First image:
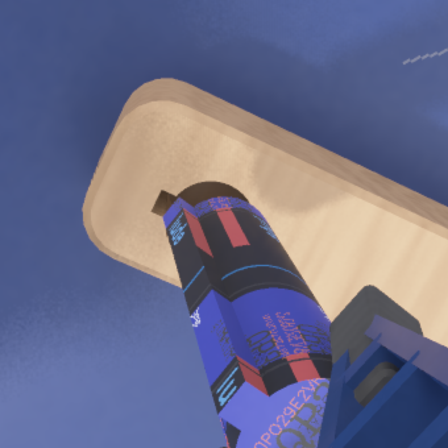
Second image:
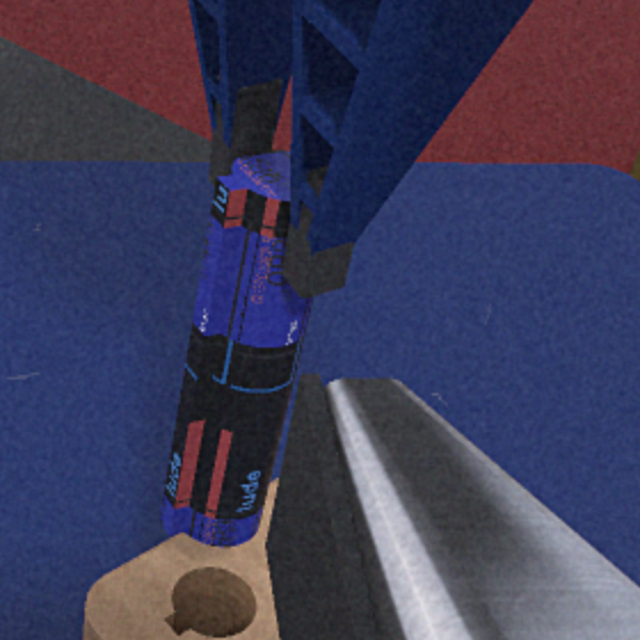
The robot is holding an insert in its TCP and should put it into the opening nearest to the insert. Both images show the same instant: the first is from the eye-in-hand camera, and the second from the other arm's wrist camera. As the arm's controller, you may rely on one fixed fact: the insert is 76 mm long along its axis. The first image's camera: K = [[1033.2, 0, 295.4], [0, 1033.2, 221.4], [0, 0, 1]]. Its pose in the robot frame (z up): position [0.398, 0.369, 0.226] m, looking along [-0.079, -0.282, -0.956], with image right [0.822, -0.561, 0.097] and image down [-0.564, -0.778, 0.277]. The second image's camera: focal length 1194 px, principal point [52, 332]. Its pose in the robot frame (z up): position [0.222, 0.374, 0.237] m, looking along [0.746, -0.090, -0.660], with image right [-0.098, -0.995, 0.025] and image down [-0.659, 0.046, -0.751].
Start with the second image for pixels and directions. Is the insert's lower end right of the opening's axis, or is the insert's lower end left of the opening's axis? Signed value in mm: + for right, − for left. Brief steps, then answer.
Leading end at [216, 514], opening at [214, 601]
Gap along the axis ≈ 23.9 mm
Pushed straight in, it lands at [203, 588]
Its miss has a component of 13.2 px left
Scale that way ≈ 4.85 px/mm
Offset = 13.2 / 4.85 = 2.7 mm
Answer: -2.7
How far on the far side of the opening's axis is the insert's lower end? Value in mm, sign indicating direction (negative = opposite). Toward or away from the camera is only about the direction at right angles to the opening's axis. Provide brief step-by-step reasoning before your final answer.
The second image: leading end at [216, 514], opening at [214, 601]
The first image: leading end at [223, 245], opening at [210, 224]
Let g be the gap along the axis, d the offset away from the second image's camera, and s the offset to the right in the second image
s ≈ -2.7 mm
In the second image it looks 16.4 mm out along the axis: 0.6 g + 0.8 d + 0.01 s = 16.4
In the first image it looks 1.9 mm across the axis (right is positive): 0.98 d + 0.21 s = 1.9
Solving: g = 24.0 mm, d = 2.5 mm
Answer: 2.5
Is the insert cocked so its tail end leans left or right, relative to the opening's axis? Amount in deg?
1° right
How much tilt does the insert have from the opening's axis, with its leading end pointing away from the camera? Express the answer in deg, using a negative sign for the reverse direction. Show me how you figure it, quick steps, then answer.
If it were straight, the insert would be seen about 41° from end-on
It's seen about 47° from end-on
Its tail end leans 47 - 41 = 6° farther from the camera, so its leading end points closer to the camera
Answer: -6
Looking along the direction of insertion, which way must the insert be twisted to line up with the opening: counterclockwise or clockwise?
counterclockwise
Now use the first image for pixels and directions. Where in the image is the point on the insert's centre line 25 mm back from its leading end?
[244, 292]
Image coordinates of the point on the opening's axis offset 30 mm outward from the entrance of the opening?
[213, 274]
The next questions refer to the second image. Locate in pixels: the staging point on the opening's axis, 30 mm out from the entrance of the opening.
[232, 507]
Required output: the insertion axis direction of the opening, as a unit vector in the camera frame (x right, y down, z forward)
[-0.02, 0.75, 0.66]
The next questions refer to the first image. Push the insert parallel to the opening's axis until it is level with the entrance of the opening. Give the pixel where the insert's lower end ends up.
[219, 208]
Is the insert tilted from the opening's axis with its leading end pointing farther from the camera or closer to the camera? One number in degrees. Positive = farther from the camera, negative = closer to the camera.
0
